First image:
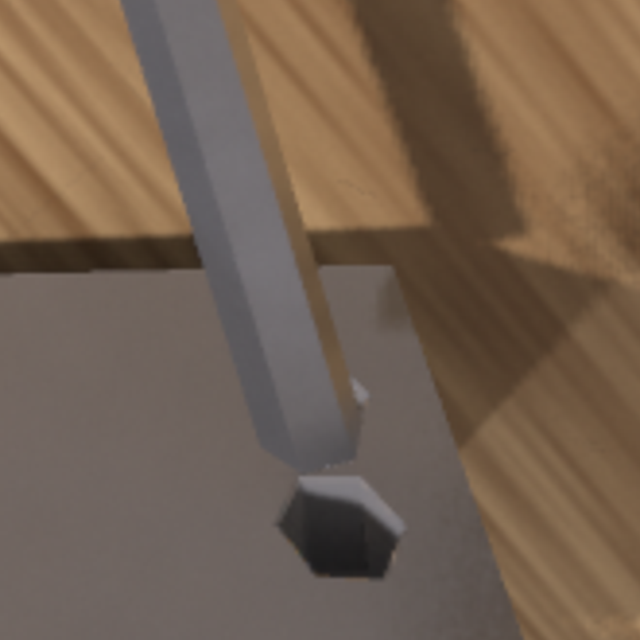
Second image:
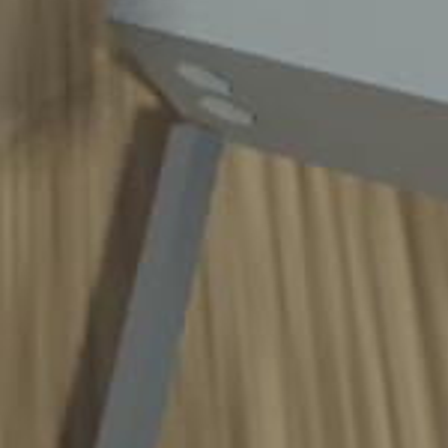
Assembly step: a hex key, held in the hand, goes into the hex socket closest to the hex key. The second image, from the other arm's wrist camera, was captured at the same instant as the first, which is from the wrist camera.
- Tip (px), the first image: (312, 438)
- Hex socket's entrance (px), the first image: (339, 525)
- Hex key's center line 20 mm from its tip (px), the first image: (238, 196)
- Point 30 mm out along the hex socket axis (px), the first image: (301, 180)
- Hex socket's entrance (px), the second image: (205, 78)
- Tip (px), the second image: (199, 128)
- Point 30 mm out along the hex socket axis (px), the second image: (99, 323)
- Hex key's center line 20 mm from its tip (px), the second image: (160, 300)
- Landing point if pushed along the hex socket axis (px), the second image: (217, 87)
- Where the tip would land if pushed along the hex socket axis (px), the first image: (319, 494)
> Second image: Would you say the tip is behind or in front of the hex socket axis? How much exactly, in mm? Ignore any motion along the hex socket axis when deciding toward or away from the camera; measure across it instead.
Behind, 1.8 mm
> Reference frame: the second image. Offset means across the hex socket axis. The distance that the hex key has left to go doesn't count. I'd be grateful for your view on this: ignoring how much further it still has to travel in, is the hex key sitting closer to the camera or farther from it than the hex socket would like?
farther
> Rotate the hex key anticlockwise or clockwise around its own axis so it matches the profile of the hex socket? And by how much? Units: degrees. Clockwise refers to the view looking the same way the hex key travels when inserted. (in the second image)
Clockwise, 12°
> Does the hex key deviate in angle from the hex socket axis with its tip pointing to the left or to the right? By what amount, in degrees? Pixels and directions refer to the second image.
Left, 11°
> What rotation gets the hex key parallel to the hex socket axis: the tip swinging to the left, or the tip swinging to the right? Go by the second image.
Right
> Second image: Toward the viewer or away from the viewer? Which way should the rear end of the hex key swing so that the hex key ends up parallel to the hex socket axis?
Toward
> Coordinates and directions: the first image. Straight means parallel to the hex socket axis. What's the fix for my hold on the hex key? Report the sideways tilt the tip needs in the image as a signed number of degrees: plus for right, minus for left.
-9°
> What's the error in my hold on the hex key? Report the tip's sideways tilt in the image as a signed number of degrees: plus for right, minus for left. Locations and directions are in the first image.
9°
